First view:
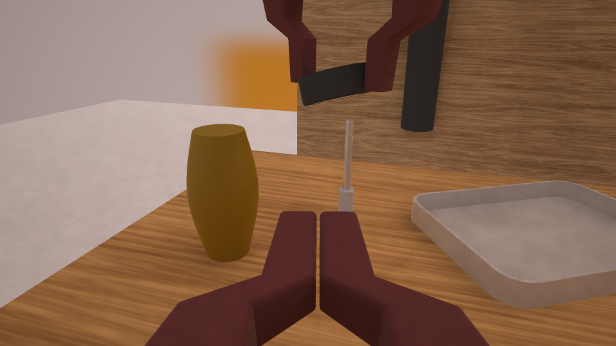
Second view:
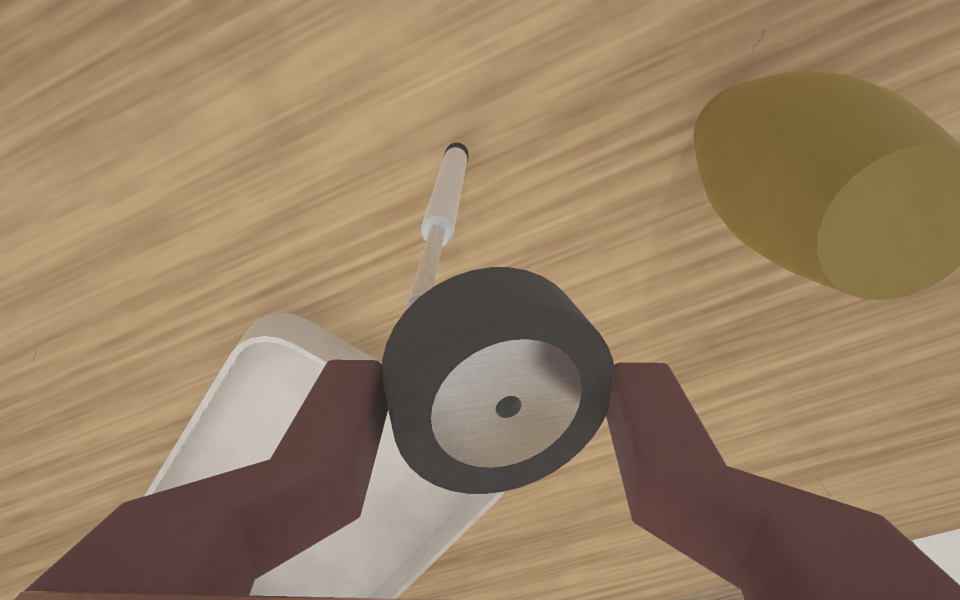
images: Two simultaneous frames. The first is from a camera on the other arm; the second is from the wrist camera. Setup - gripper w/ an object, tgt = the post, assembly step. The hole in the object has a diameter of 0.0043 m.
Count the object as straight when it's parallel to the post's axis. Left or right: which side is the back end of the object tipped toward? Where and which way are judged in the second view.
Right
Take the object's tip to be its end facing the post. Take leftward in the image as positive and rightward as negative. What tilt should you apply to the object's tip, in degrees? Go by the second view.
-17°
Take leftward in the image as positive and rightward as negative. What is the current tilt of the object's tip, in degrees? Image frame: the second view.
17°
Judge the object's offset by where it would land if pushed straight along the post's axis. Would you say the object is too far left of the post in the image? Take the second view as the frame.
No
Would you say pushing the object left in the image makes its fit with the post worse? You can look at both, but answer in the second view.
No
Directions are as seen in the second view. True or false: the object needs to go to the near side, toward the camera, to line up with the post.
True
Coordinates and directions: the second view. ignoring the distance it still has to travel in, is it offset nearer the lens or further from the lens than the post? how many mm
further from the lens, 4.6 mm
